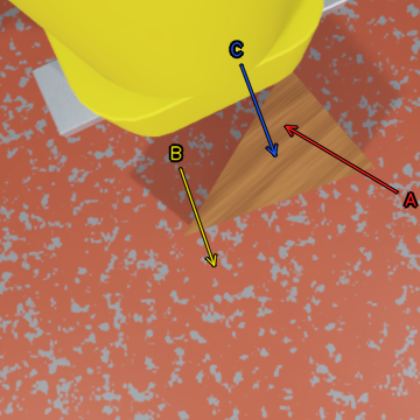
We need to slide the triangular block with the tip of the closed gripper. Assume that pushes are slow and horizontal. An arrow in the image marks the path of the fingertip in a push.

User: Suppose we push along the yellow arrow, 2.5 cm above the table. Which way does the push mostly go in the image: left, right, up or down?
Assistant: down

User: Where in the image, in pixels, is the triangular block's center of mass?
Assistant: [278, 157]

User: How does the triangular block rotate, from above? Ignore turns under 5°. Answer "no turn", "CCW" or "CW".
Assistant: CCW
